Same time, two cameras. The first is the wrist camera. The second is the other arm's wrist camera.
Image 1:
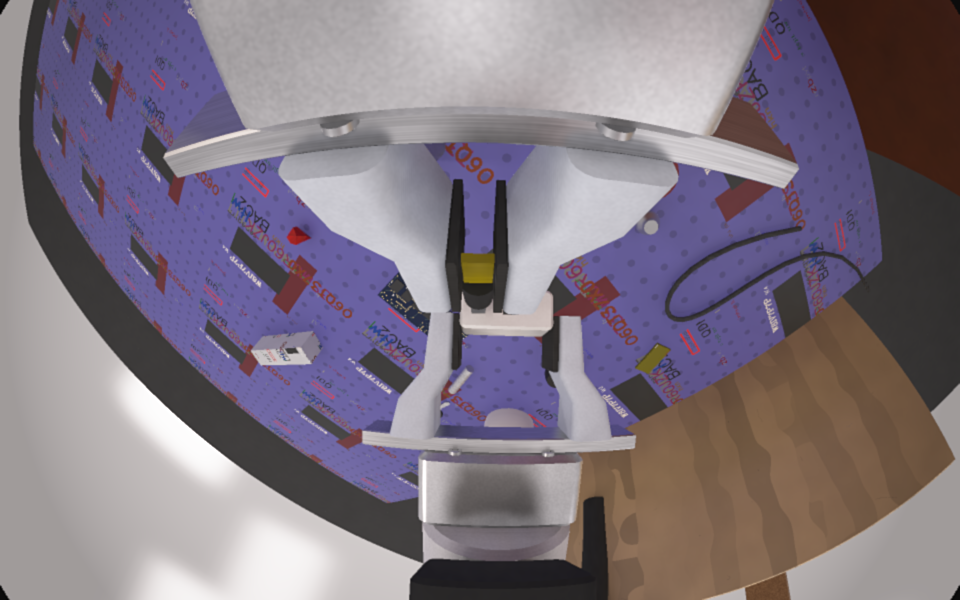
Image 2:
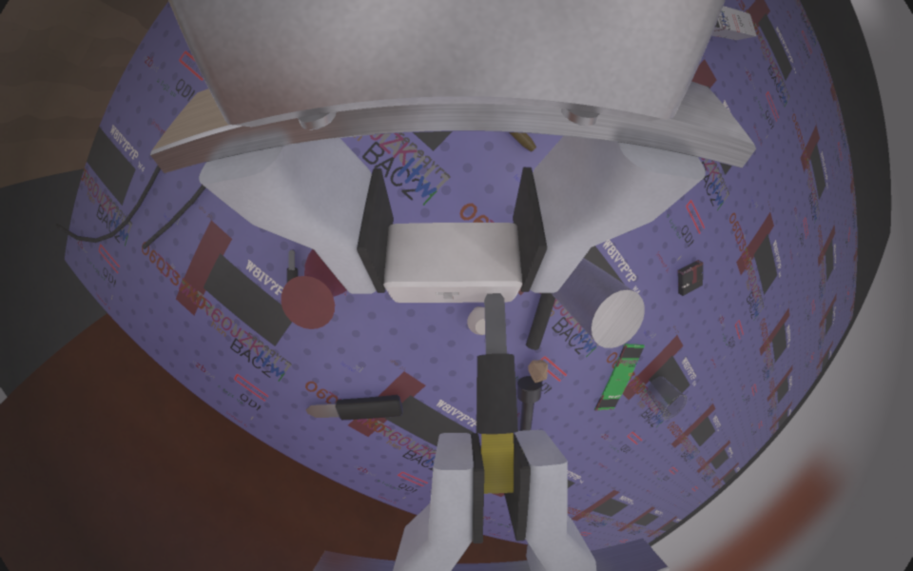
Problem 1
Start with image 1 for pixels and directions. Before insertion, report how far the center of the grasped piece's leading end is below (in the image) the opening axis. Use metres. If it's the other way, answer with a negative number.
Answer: 0.0003

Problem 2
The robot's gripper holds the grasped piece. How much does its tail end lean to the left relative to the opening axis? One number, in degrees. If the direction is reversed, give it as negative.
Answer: 0

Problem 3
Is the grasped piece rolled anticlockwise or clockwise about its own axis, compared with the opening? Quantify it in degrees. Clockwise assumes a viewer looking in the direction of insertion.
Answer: anticlockwise, 1 degree

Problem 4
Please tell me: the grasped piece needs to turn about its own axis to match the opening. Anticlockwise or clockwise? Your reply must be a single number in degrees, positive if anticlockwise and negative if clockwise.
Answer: -1

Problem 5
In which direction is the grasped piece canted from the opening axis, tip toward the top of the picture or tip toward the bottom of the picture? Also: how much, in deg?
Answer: 0 degrees
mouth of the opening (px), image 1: (511, 307)
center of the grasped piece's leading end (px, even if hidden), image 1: (478, 307)
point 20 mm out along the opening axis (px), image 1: (516, 292)
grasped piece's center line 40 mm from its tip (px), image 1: (478, 270)
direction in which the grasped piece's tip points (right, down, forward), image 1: [0.00, 0.24, 0.97]
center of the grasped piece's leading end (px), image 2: (493, 295)
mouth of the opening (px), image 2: (447, 295)
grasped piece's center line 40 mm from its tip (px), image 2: (497, 457)
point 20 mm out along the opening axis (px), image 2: (447, 375)
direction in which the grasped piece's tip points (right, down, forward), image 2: [0.00, -0.94, 0.34]
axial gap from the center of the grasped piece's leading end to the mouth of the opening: 0.0002 m
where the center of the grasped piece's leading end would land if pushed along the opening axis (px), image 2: (493, 294)
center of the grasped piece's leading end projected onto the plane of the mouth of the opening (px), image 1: (478, 307)
